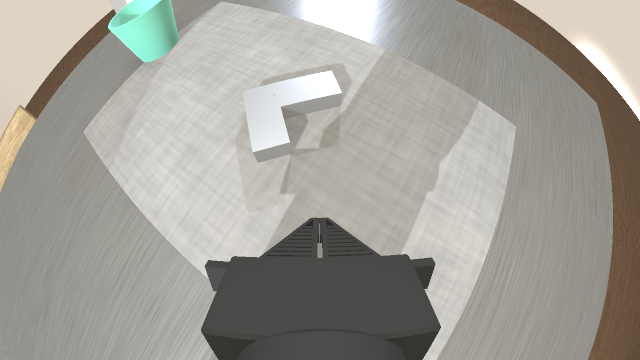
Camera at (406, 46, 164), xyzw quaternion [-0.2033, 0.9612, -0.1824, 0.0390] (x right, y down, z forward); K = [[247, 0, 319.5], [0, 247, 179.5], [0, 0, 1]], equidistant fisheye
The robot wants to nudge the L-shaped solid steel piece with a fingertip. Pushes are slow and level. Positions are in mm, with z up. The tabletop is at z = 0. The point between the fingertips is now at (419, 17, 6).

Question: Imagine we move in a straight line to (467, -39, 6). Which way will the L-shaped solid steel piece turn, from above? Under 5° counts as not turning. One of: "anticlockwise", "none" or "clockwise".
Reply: none

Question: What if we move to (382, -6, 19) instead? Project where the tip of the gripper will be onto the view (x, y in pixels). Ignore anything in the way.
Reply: (390, 207)

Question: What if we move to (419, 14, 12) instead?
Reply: (321, 216)

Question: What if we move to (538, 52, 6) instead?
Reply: (161, 196)

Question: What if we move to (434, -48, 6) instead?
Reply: (336, 135)
